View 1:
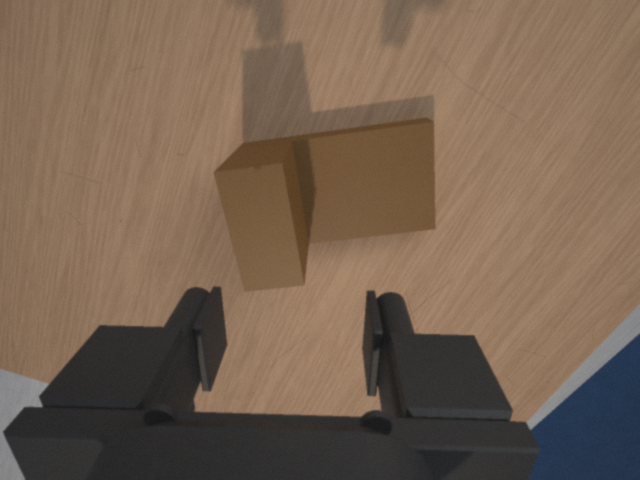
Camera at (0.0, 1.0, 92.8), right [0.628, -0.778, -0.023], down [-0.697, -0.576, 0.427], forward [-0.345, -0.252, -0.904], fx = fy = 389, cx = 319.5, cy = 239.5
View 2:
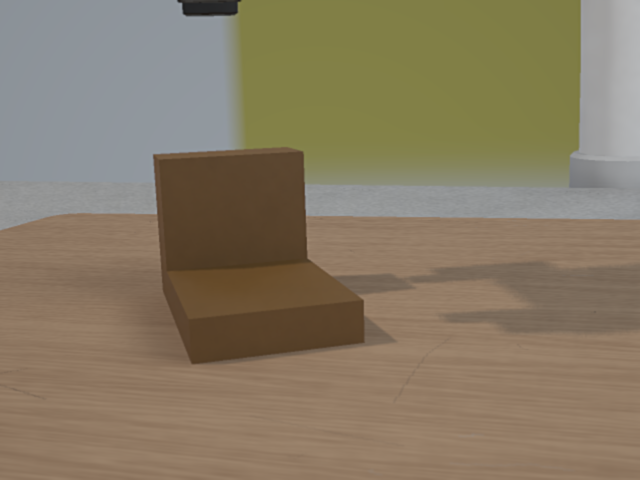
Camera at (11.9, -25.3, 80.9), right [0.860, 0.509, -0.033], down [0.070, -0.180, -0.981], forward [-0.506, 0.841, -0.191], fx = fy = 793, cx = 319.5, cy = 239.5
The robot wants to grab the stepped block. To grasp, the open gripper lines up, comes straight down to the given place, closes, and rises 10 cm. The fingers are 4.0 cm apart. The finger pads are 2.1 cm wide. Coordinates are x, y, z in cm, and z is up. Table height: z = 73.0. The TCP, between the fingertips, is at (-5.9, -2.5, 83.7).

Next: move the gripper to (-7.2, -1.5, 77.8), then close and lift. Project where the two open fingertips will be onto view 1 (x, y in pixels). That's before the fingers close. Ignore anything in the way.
(221, 238) and (315, 240)

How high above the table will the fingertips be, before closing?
4.8 cm

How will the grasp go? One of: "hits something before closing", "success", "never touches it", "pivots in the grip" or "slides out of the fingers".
success
